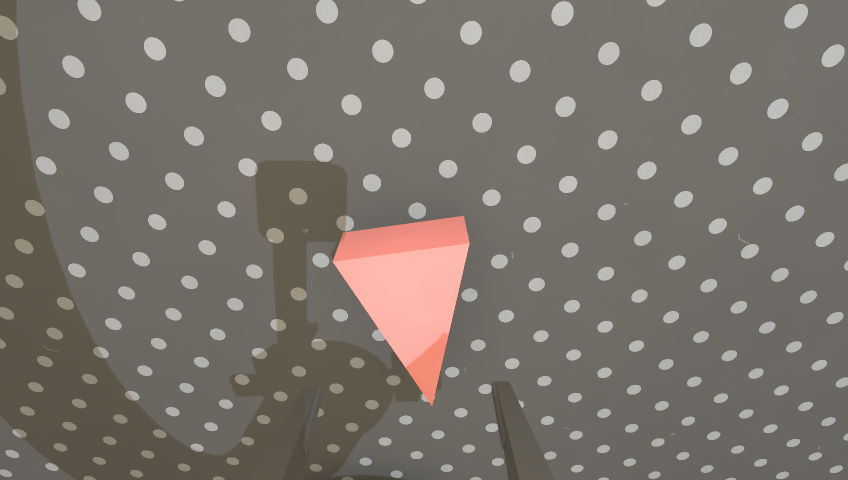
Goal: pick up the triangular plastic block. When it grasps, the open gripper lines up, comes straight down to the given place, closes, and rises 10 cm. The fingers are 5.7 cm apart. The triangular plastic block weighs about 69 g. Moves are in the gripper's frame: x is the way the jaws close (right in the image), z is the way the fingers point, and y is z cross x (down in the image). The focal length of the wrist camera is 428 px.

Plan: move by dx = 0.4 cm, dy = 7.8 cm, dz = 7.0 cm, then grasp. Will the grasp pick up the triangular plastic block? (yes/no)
no

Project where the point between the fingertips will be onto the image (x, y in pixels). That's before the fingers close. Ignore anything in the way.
[424, 391]

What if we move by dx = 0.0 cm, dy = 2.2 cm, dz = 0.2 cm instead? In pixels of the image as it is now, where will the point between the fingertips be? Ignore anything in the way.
[410, 426]

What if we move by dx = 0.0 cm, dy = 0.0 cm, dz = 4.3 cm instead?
[409, 309]
